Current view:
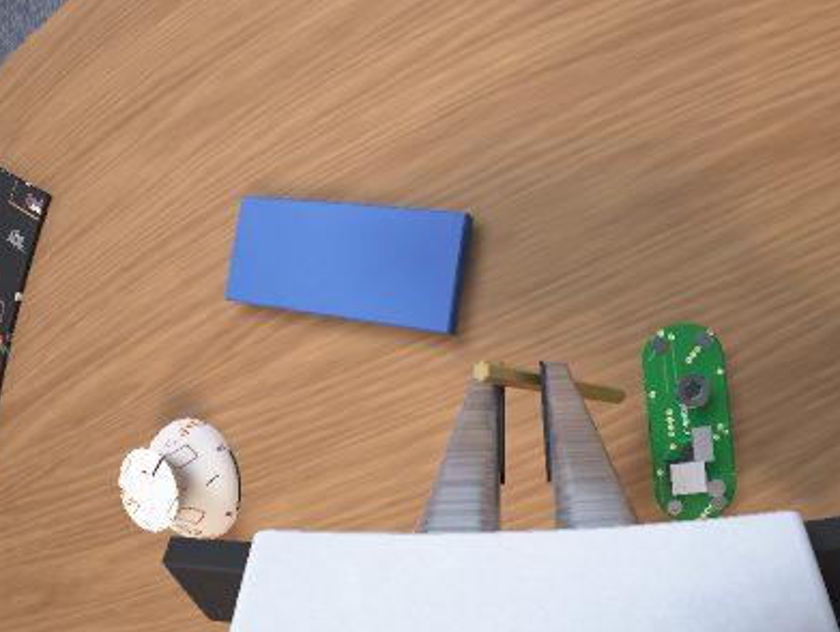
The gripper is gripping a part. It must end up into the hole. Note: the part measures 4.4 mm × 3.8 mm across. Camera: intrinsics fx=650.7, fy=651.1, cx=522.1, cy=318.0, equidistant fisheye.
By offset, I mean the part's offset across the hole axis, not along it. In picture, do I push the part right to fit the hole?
Yes
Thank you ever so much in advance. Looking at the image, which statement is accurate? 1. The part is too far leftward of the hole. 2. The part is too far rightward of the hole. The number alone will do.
1
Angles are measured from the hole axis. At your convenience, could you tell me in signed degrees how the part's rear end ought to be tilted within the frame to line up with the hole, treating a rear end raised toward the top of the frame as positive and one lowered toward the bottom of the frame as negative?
-8°
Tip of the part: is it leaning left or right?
Right.
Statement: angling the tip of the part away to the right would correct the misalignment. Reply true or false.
false
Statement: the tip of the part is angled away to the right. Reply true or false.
true
